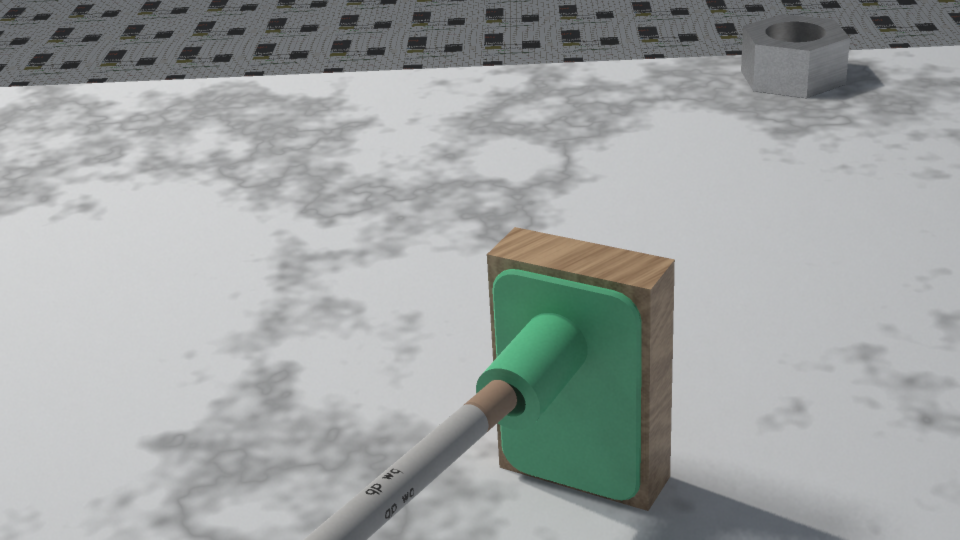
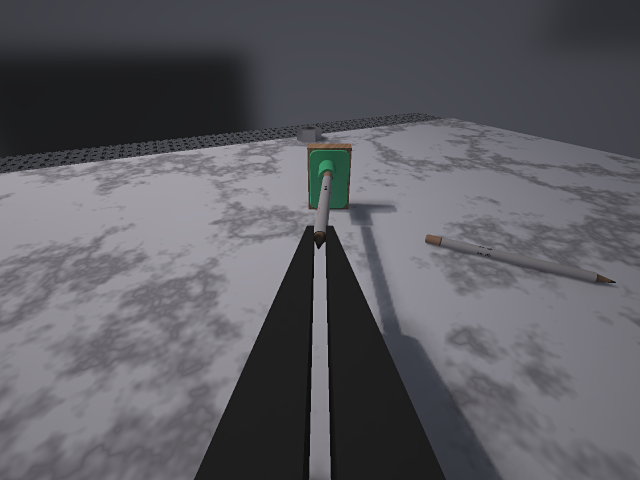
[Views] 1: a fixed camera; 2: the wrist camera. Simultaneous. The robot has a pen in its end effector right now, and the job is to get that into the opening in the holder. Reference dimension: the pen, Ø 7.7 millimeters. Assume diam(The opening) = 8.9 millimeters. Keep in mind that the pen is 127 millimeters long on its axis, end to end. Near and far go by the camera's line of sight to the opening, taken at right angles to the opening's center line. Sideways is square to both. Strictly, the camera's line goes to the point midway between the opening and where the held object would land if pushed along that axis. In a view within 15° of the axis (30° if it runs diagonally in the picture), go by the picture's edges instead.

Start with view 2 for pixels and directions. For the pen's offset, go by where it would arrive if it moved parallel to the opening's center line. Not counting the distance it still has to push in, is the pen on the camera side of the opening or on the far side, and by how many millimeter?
On the camera side, 2.7 mm.
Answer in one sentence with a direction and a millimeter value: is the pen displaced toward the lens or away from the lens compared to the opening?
It is displaced 2.7 mm toward the lens.
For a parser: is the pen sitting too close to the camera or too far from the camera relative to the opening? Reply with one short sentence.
It is too close to the camera.
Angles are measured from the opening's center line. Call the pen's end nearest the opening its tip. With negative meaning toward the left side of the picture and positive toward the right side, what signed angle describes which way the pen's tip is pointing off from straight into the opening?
+3°
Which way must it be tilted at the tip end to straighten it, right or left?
left
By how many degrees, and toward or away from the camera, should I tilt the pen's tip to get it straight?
5 degrees, toward the camera.
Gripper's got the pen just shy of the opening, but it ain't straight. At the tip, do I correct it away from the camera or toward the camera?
Toward
